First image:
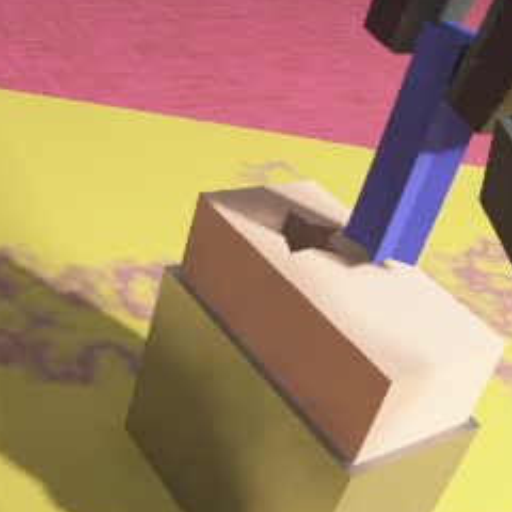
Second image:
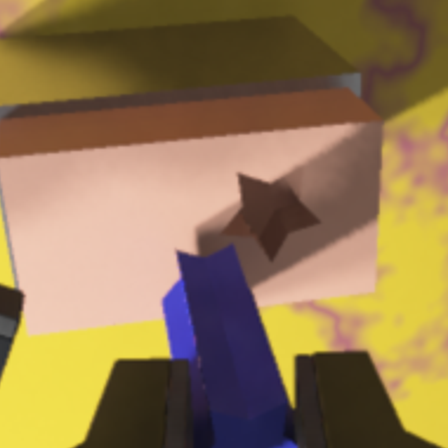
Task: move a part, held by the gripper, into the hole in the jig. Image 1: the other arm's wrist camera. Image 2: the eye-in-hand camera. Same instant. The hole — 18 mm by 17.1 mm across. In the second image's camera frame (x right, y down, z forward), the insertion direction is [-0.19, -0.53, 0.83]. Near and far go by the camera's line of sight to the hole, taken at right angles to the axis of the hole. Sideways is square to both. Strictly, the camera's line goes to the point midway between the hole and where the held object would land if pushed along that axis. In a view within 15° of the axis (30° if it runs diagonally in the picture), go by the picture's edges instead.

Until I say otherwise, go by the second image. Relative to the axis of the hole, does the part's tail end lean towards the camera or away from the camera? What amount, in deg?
0°
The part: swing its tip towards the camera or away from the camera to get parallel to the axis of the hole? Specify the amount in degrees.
0°
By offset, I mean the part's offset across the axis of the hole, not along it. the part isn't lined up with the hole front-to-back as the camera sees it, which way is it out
back, away from the camera
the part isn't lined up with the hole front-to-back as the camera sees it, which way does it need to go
forward, toward the camera
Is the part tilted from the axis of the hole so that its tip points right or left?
right
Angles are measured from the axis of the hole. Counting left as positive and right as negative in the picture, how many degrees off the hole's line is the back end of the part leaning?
3°
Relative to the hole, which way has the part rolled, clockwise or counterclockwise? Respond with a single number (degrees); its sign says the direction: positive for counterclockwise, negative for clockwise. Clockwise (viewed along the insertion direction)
0
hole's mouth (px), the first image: (303, 233)
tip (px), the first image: (381, 245)
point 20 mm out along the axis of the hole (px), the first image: (331, 146)
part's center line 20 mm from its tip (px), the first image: (417, 158)
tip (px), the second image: (206, 281)
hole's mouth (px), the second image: (271, 212)
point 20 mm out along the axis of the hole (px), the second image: (301, 263)
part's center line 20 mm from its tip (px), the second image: (222, 343)
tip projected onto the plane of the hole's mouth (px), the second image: (202, 272)
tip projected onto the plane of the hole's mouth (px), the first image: (375, 260)
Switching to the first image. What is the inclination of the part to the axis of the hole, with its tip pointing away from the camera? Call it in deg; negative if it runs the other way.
1
